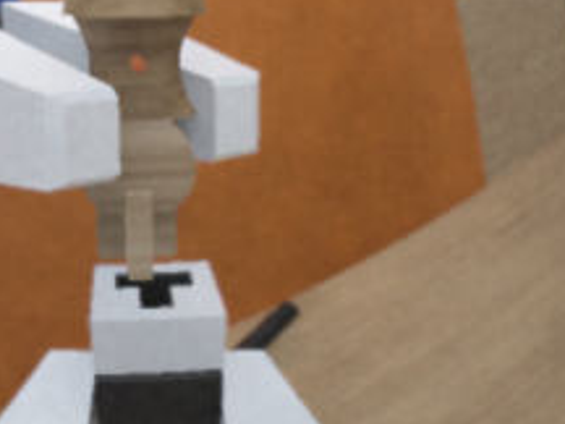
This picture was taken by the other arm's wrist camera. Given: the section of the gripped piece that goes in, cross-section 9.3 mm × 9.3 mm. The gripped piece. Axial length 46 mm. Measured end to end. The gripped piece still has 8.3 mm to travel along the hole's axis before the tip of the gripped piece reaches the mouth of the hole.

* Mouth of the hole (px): (154, 289)
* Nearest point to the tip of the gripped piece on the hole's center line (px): (153, 234)
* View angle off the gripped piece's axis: 62.9°

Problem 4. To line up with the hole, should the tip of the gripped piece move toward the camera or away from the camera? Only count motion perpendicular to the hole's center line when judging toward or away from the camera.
Away

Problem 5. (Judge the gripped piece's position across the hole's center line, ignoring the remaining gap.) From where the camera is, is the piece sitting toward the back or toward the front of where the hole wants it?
front
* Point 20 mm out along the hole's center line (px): (152, 149)
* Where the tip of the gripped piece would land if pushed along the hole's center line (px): (139, 321)
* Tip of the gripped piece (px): (138, 262)

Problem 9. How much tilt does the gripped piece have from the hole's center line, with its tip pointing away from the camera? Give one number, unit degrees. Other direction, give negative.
+2.5

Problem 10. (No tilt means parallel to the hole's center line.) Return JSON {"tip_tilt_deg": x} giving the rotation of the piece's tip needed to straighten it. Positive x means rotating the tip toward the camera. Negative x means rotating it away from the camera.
{"tip_tilt_deg": 2.5}
